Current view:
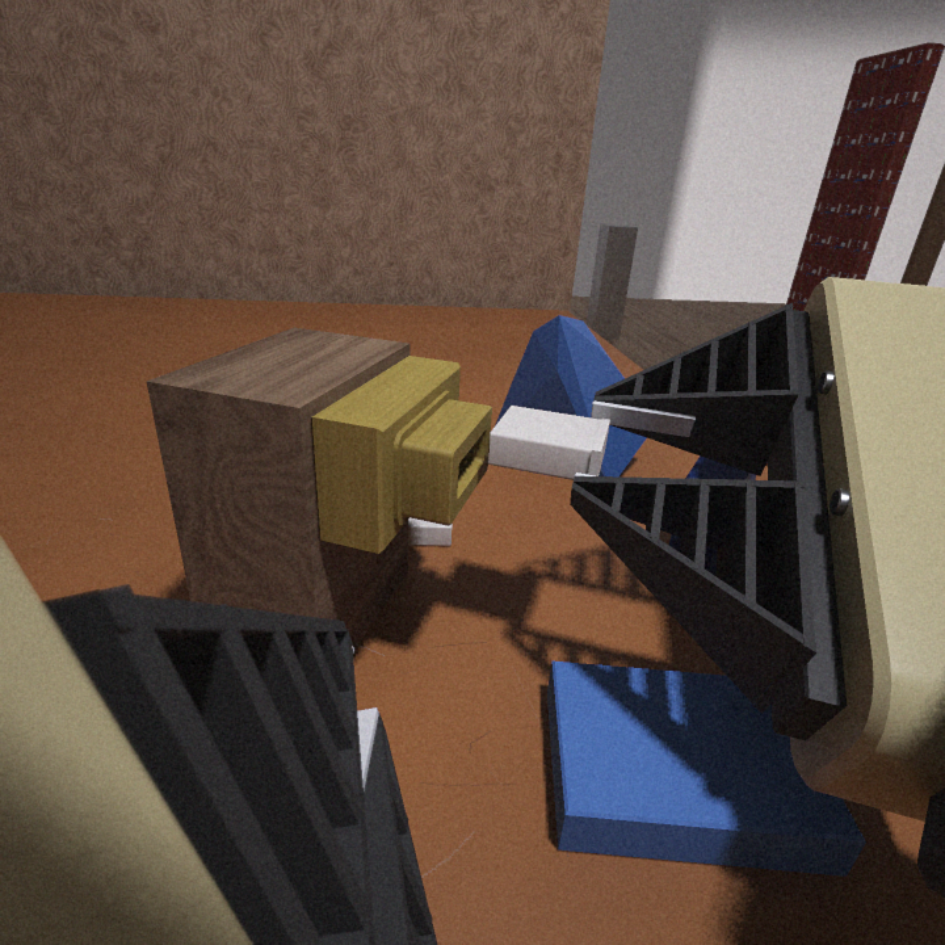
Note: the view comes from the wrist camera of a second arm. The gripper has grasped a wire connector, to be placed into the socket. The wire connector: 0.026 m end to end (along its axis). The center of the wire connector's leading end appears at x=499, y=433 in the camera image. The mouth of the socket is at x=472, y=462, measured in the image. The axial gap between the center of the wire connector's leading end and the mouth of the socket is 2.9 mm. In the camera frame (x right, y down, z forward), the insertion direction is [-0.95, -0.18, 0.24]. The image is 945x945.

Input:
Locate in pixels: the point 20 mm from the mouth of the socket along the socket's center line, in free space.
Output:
x=557, y=478
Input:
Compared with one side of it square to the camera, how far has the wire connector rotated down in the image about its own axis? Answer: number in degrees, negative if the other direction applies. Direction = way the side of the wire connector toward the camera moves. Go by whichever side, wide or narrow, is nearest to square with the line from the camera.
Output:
+22
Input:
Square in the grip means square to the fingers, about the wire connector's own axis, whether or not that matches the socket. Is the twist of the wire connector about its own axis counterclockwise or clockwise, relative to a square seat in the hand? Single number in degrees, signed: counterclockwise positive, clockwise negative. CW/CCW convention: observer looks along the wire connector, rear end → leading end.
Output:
-24
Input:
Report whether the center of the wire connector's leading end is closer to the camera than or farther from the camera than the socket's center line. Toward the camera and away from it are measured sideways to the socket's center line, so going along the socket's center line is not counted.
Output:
farther
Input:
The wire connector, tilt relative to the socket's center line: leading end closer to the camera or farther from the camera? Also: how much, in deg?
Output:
0°
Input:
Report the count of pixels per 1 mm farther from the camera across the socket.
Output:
1.1
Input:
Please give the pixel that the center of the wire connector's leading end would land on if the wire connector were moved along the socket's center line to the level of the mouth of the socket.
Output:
x=488, y=431
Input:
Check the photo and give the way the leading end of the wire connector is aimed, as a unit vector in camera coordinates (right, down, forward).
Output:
[-0.95, -0.18, 0.24]
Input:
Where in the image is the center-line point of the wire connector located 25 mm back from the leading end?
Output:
x=600, y=450
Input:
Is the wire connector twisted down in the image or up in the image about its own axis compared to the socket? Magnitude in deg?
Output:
up, 1°
